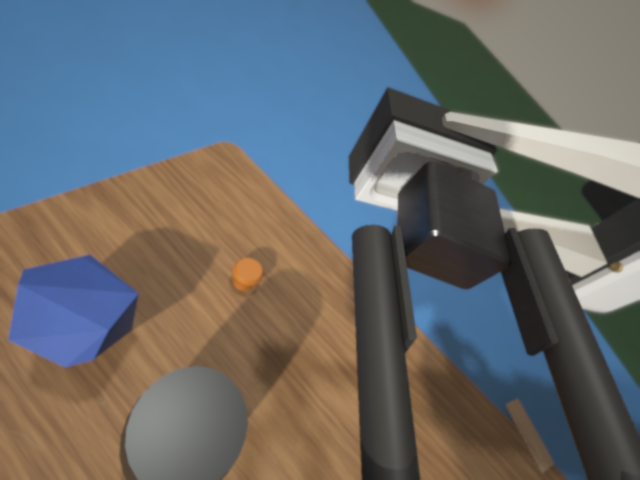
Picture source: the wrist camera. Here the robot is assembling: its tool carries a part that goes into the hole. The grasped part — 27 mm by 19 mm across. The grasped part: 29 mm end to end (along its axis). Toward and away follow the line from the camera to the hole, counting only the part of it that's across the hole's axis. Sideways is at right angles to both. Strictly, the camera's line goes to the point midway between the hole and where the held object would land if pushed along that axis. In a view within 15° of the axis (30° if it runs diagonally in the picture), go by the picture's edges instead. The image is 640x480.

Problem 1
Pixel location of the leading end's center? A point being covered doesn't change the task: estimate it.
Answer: (445, 192)
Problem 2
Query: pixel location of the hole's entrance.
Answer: (422, 186)
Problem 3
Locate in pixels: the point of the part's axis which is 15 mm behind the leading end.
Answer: (448, 227)
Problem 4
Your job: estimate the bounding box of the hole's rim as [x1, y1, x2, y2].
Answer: [371, 153, 478, 214]
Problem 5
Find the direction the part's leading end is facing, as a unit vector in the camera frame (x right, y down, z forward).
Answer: [0.15, -0.79, 0.60]
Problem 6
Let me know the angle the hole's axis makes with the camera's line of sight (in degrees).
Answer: 48.4°
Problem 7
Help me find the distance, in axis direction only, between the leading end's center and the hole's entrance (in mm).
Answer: 3 mm
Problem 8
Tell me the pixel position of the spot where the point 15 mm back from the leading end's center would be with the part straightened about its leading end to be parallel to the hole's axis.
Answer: (454, 228)
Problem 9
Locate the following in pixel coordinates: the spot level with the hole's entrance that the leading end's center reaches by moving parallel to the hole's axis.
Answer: (443, 185)
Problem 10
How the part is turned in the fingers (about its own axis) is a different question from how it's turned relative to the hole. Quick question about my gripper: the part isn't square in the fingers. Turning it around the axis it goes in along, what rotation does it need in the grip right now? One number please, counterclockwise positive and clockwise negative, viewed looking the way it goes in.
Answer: 22.1°
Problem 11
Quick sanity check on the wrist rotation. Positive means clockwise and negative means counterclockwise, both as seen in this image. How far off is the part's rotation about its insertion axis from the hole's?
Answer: 2.8°
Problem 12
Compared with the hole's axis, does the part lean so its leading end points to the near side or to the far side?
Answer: Far side
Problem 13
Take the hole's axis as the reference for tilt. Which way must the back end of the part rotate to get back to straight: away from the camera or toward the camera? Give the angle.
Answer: Away from the camera, 5.4°
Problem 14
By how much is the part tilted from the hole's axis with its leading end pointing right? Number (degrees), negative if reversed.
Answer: 5.8
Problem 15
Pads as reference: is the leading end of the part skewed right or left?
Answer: Right
